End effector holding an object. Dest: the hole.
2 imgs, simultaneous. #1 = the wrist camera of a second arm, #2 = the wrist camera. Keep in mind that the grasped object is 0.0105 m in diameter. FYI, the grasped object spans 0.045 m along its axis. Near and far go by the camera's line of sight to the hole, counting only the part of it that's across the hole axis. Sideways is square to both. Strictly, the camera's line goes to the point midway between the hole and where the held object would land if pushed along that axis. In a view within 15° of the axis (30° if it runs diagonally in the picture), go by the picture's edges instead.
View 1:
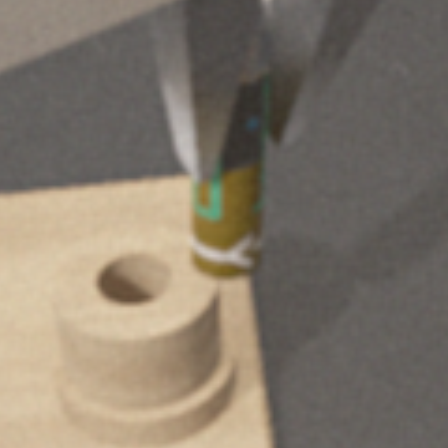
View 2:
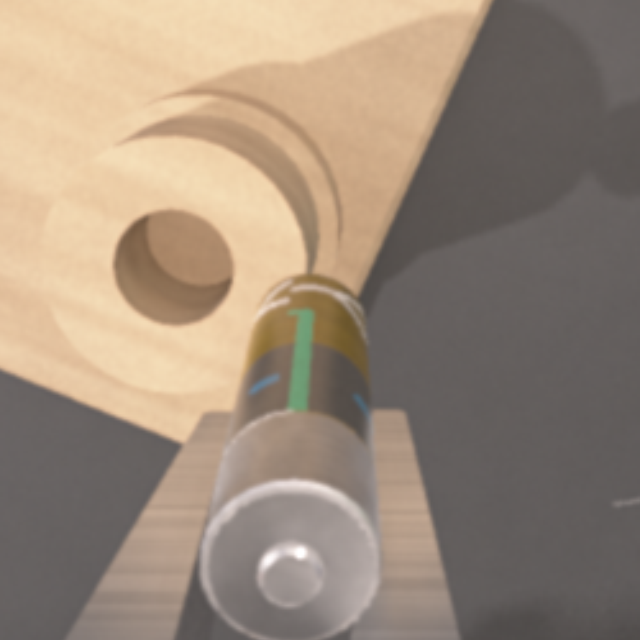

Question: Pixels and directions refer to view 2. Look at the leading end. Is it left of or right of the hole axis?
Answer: right
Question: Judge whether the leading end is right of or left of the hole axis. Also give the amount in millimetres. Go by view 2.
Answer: right, 13.9 mm
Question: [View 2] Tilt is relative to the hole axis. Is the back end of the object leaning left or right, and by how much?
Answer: Right, 3.4°
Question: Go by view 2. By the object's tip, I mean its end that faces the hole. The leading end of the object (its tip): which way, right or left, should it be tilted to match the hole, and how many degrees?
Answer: Right, 3.4°
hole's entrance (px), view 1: (133, 279)
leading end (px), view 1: (225, 259)
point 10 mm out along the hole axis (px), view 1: (127, 227)
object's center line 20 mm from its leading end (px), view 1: (228, 146)
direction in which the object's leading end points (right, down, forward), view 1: [0.03, 0.66, 0.75]
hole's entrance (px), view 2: (173, 268)
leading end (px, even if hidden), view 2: (309, 325)
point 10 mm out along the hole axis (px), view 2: (149, 298)
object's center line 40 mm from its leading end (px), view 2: (293, 533)
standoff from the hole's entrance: 1.6 mm
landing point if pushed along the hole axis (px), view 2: (311, 320)
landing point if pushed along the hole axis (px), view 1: (226, 267)
